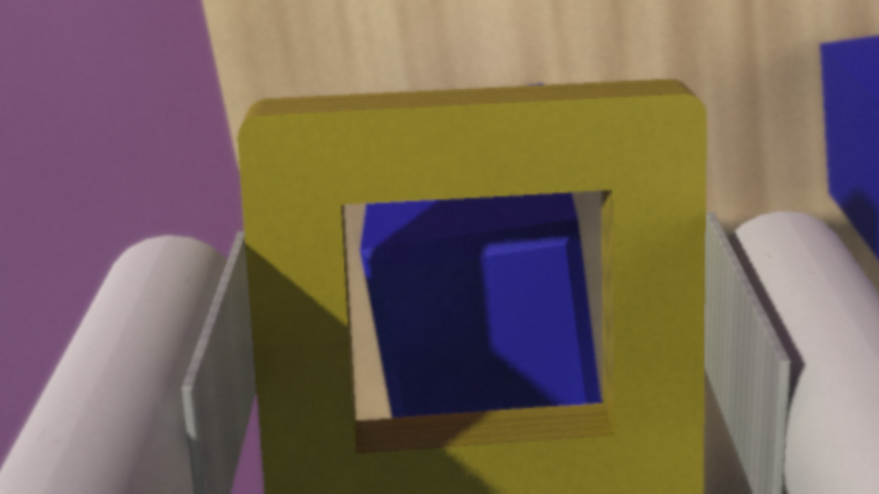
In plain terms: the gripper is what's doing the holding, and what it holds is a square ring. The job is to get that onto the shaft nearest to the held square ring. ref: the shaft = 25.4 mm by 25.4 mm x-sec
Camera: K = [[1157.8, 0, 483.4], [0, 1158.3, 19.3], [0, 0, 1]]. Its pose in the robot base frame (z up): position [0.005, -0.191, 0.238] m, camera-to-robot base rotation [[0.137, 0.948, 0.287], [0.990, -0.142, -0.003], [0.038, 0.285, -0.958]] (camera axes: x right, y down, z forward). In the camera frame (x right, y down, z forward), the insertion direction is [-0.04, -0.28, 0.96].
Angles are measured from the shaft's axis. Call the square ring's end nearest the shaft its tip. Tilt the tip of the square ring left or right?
Right
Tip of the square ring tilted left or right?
Left
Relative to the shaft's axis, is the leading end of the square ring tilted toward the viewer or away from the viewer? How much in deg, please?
Away, 5 deg
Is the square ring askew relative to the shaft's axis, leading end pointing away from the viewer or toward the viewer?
Away
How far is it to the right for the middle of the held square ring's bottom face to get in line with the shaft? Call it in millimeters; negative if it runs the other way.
0.5
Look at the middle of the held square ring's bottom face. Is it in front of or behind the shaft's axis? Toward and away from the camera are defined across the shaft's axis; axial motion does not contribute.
In front
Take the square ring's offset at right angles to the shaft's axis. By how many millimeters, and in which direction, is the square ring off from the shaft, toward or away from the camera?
12.3 mm toward the camera
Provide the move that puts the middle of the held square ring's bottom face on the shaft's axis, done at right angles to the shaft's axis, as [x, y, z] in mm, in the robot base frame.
[12.3, -0.5, 0.0]
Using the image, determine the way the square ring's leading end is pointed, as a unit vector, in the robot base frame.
[0.08, -0.05, -1.00]
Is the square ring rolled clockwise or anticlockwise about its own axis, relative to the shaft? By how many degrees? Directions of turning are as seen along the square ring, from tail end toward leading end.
Clockwise, 6 deg
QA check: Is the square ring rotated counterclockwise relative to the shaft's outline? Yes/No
No
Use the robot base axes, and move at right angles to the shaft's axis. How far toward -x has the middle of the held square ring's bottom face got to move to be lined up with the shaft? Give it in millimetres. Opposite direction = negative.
-12.3
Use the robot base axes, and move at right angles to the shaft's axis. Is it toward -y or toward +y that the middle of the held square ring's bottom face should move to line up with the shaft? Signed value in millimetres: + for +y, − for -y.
-0.5
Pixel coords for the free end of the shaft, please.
(484, 339)
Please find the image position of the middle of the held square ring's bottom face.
(477, 296)
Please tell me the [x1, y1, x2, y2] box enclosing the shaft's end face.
[378, 244, 586, 430]
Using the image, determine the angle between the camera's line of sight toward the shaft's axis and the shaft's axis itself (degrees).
32 deg
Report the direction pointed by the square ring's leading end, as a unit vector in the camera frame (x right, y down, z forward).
[-0.08, -0.20, 0.98]
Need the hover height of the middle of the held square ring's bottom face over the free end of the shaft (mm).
11.3 mm
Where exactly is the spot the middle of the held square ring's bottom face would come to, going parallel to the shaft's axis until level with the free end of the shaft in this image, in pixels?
(473, 245)
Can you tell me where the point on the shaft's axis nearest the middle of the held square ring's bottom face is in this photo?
(488, 397)
